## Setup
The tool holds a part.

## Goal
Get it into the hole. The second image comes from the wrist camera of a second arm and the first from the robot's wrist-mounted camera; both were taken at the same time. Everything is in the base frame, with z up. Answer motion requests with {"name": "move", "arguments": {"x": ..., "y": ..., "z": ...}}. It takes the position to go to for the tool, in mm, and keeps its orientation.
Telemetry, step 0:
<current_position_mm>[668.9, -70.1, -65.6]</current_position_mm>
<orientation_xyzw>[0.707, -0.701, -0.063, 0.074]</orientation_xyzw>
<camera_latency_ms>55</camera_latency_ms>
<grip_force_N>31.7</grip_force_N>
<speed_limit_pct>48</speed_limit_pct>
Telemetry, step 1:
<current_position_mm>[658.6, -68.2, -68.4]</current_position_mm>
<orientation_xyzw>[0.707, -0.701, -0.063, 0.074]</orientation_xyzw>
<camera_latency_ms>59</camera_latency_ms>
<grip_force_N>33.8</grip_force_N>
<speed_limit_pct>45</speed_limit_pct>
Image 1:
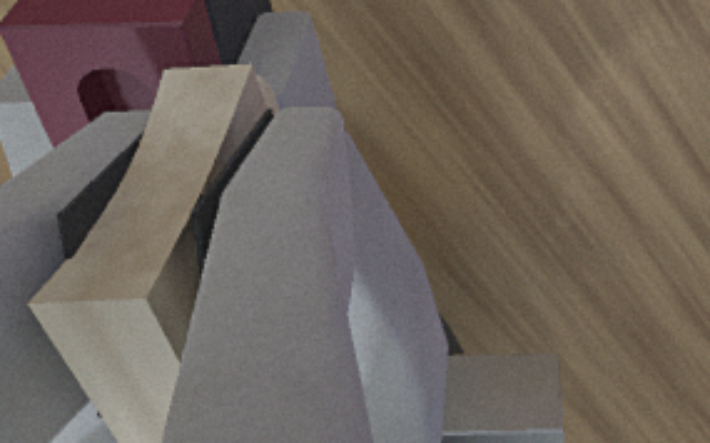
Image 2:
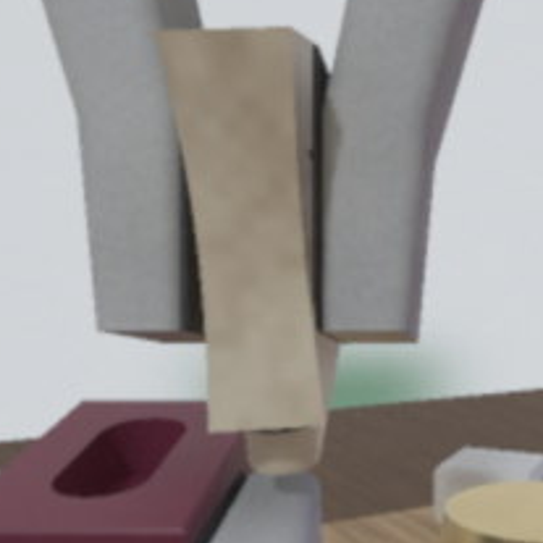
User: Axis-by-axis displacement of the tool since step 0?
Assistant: [-10.3, 1.9, -2.8]
